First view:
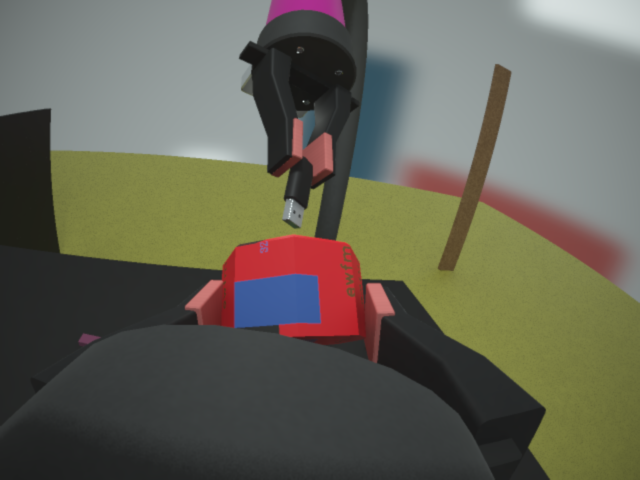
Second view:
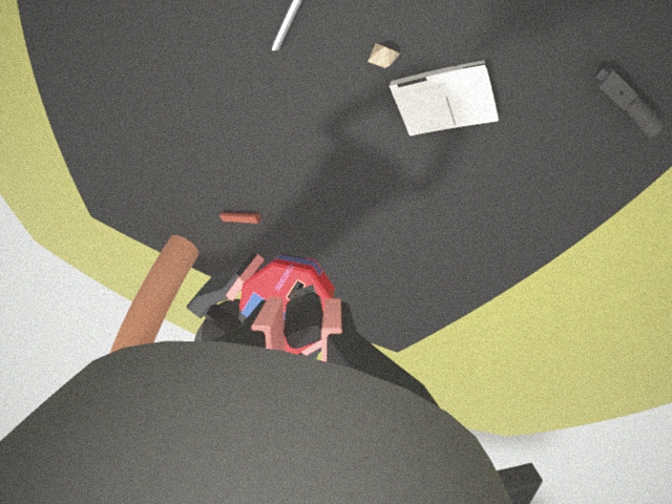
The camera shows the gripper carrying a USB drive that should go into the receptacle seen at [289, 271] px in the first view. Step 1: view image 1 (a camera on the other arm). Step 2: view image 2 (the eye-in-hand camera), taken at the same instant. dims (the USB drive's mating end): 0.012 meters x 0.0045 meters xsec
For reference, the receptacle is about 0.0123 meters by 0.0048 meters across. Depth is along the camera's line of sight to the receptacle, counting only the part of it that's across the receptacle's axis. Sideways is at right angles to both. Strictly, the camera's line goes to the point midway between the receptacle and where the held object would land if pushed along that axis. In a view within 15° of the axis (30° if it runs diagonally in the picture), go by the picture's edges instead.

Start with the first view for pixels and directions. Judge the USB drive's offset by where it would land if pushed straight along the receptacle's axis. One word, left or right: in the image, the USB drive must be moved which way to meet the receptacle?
left

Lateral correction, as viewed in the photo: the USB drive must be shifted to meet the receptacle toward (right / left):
Left

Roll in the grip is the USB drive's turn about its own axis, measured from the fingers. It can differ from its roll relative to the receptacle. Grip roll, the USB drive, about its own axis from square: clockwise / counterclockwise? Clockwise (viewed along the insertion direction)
counterclockwise

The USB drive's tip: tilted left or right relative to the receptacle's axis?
left

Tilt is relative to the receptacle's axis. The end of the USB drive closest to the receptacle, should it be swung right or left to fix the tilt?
It should be swung right.

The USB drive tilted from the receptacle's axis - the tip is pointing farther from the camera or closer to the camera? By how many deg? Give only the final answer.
4.0 degrees farther

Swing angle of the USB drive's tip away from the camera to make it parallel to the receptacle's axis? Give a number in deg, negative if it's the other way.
-4.0

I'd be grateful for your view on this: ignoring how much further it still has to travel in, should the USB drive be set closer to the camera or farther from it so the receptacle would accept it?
closer

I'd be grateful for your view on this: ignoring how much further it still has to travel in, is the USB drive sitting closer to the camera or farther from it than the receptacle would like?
farther

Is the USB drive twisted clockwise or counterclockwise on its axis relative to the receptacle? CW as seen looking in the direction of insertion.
clockwise
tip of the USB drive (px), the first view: [291, 224]
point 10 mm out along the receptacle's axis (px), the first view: [288, 250]
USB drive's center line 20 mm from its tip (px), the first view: [297, 191]
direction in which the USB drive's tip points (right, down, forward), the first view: [-0.13, 0.93, -0.33]
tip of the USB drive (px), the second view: [303, 292]
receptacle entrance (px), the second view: [295, 291]
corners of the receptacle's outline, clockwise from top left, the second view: [297, 280], [304, 284], [293, 302], [286, 297]
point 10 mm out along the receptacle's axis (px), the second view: [293, 296]
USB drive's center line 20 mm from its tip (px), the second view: [303, 312]
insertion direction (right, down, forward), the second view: [0.01, -0.15, 0.99]
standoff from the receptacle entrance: 28.9 mm
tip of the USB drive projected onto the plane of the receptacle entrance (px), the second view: [309, 278]
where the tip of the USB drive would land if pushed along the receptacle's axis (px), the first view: [293, 277]

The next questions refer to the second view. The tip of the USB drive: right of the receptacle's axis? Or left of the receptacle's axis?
right

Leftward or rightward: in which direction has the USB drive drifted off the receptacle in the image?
Rightward
